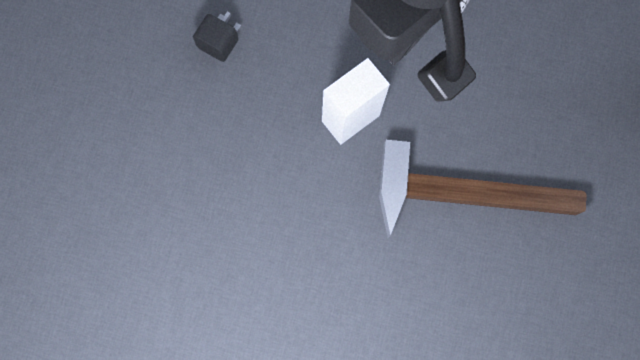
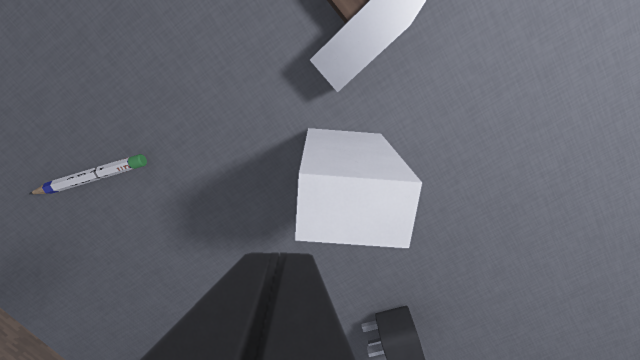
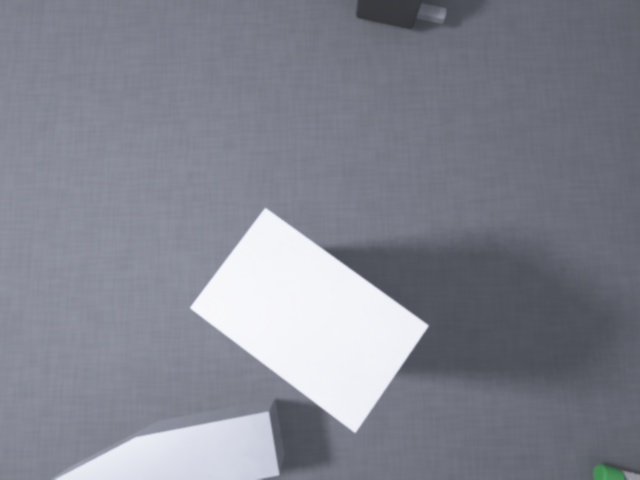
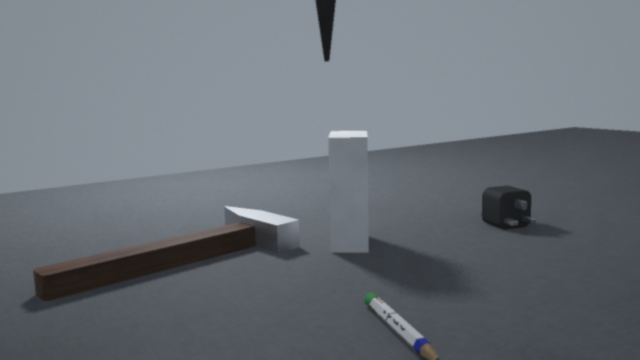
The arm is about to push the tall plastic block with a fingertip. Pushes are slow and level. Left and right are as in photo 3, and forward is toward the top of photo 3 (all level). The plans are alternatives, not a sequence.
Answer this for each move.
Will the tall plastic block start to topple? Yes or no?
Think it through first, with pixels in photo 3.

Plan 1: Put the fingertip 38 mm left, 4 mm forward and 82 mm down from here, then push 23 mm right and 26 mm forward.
Center of mass: (313, 311)
Path: (228, 404) to (303, 319)
The push is 91 mm up, and the edge of the base is 18 mm past the center of mass.
Tipping takes table friction over about 0.2, and most tables have more.
Answer: Yes

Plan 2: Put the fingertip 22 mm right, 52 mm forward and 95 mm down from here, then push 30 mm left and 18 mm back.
Center of mass: (313, 311)
Path: (414, 252) to (327, 304)
The push is 79 mm up, and the edge of the base is 20 mm past the center of mass.
Tipping takes table friction over about 0.3, and most tables have more.
Answer: Yes
